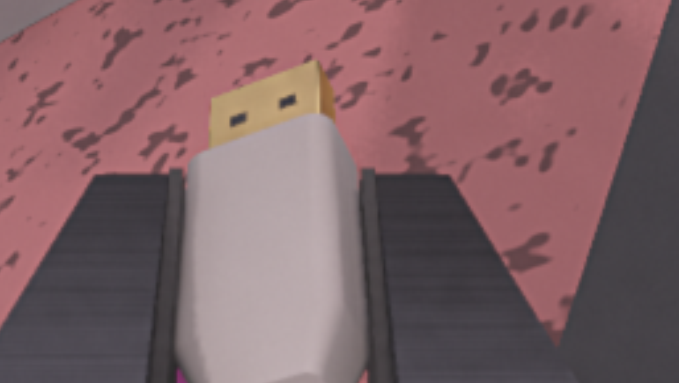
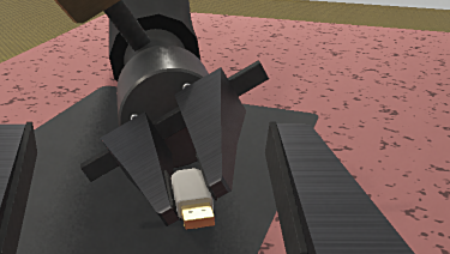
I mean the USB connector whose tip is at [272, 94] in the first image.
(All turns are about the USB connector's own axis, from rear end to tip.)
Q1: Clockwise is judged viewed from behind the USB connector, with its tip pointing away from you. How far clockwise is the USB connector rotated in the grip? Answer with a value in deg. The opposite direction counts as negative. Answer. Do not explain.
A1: -24
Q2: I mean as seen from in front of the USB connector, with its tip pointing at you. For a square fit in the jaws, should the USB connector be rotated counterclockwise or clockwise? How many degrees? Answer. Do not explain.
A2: Counterclockwise, 24°
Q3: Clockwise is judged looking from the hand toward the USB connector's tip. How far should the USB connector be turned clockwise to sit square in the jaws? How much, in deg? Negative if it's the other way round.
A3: +24
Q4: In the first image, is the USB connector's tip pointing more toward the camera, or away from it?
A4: Away
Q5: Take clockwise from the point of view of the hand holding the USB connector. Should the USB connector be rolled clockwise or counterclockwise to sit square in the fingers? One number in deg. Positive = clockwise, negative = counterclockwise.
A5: +24
